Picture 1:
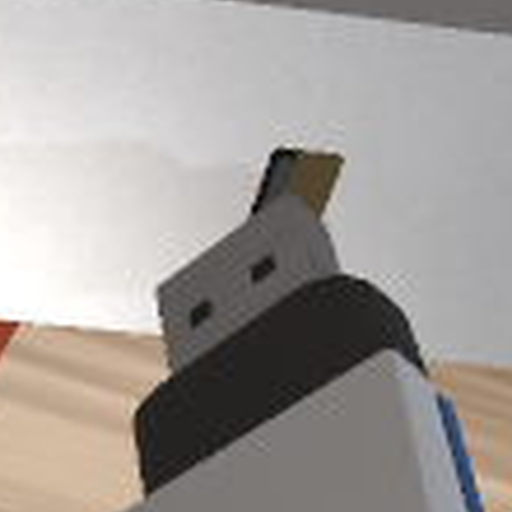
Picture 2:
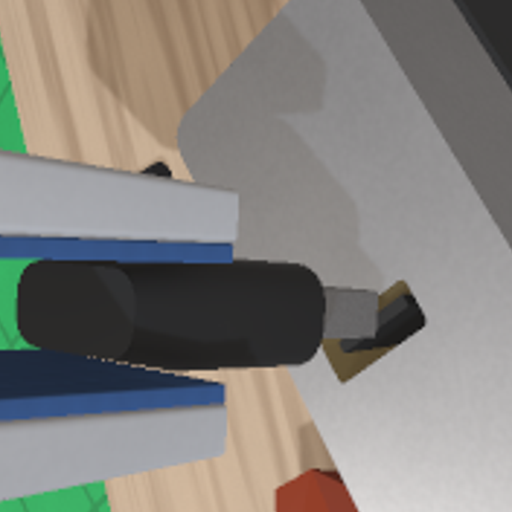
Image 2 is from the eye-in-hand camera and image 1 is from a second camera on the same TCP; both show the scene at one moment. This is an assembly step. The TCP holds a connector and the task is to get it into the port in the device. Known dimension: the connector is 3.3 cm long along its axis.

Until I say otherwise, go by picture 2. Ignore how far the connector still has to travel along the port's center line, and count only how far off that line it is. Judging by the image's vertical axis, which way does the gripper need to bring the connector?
Down
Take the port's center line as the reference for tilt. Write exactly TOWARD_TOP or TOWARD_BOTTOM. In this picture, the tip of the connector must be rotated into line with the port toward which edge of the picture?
TOWARD_TOP
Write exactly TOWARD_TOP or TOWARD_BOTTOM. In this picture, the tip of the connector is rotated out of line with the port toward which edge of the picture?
TOWARD_BOTTOM
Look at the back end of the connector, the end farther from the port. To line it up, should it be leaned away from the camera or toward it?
Away
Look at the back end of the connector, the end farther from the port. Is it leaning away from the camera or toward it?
Toward it
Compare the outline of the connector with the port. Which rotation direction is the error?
Clockwise
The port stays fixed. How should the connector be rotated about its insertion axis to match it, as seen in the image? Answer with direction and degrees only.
counterclockwise 36 degrees
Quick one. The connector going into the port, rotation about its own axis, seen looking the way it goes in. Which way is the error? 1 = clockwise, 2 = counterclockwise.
1
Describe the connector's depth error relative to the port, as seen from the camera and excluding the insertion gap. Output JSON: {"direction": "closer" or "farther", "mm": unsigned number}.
{"direction": "farther", "mm": 2.3}
